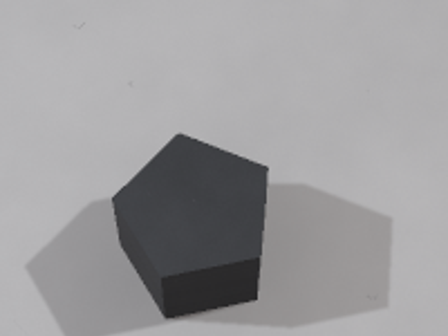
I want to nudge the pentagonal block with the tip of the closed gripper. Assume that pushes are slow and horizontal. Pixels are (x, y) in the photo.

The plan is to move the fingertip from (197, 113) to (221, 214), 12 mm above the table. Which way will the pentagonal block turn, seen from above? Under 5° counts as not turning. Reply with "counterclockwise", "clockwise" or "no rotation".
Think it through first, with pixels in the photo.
In the photo, it goes mostly down.
The center of mass is at (197, 229). Projected to the push's height, it's at (197, 237).
The push's line passes right of the center of mass.
Pushing down, right of the center of mass, turns it clockwise.
Answer: clockwise
